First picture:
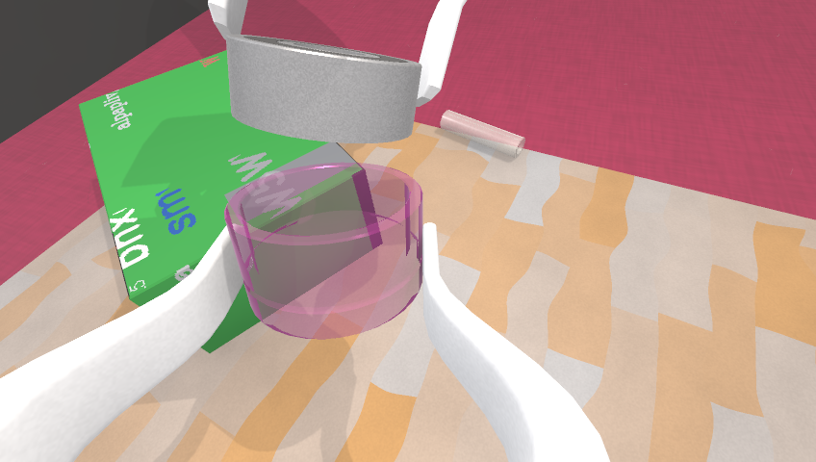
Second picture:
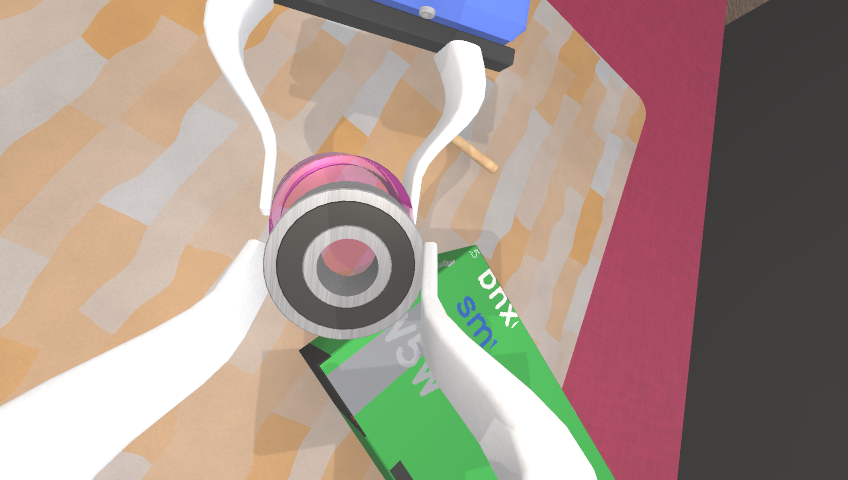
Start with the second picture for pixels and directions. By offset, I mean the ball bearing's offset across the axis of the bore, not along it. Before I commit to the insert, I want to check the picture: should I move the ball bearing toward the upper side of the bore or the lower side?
Move it toward the upper side in the picture.

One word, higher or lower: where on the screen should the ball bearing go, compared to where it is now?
higher

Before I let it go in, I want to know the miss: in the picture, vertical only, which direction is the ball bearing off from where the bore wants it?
Down

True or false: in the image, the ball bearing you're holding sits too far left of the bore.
True

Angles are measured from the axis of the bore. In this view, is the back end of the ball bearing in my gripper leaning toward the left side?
Yes

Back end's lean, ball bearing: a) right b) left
b
